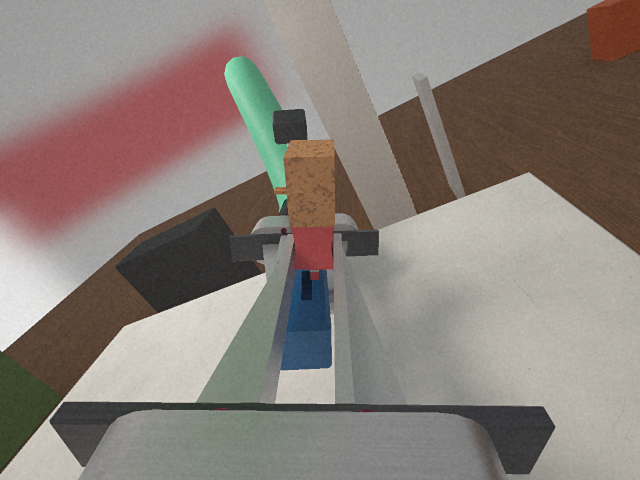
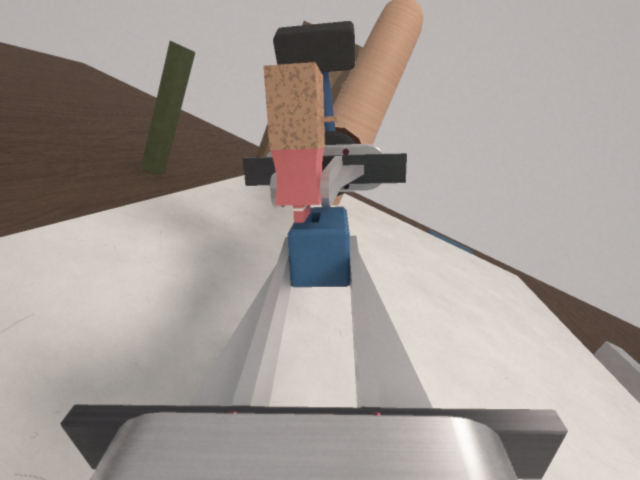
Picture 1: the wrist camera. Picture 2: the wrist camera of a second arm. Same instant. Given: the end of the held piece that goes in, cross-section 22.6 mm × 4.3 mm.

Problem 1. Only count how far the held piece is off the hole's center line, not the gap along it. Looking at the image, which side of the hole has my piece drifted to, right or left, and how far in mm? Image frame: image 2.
Left, 6.0 mm
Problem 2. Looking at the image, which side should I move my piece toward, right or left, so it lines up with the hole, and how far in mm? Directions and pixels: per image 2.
Right, 6.0 mm
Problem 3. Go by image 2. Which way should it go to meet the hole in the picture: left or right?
Right
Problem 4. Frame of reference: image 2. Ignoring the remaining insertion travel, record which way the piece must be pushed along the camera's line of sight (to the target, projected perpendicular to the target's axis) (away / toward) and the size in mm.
Away, 10.6 mm
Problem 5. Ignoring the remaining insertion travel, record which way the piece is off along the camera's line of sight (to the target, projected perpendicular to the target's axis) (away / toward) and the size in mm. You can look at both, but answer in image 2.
Toward, 10.6 mm
